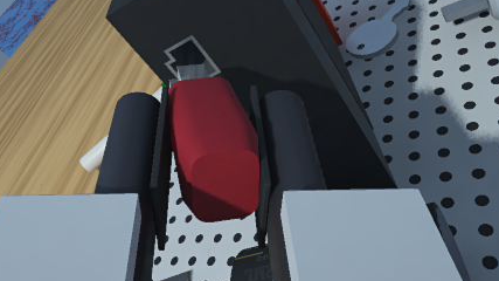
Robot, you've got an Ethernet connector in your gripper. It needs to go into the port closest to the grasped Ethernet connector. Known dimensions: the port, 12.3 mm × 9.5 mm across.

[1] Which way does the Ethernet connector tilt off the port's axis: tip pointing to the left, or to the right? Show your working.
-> Tip at (191, 86)
30 mm back along its center line: (212, 147)
If it were straight, that would be at (187, 176)
The difference has a component of 23.0 px to the right
At about 5.1 px/mm, that's 23.0 / 5.1 = 4.5 mm
Its tail end leans asin(4.5 / 30) = 9° that way, so its tip points to the left
Answer: left
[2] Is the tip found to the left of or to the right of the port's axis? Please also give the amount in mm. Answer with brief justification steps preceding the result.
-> Tip at (191, 86), port at (192, 61)
Gap along the axis ≈ 11.5 mm
Pushed straight in, it lands at (192, 60)
Its miss has a component of 0.5 px to the left
Scale that way ≈ 3.67 px/mm
Offset = 0.5 / 3.67 = 0.1 mm
Answer: left, 0.1 mm
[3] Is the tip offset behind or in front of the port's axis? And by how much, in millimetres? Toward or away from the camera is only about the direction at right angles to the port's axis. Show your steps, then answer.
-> Tip at (191, 86), port at (192, 61)
Gap along the axis ≈ 11.5 mm
Pushed straight in, it lands at (192, 60)
Its miss has a component of 0.9 px toward the viewer
Scale that way ≈ 3.05 px/mm
Offset = 0.9 / 3.05 = 0.3 mm
Answer: in front, 0.3 mm
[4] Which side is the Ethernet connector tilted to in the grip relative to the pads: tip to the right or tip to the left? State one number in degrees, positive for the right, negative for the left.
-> -10
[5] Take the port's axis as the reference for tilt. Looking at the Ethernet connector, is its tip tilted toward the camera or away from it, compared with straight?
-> away
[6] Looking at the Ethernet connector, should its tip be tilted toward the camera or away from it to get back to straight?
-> toward
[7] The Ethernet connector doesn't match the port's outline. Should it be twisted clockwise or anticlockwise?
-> anticlockwise
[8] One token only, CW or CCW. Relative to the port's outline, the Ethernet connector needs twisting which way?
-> CCW
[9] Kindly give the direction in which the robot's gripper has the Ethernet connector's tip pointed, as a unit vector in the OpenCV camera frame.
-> [-0.18, -0.38, 0.91]
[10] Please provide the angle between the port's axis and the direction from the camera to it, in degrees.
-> 34 degrees
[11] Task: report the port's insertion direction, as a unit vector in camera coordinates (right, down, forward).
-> [-0.02, -0.59, 0.81]
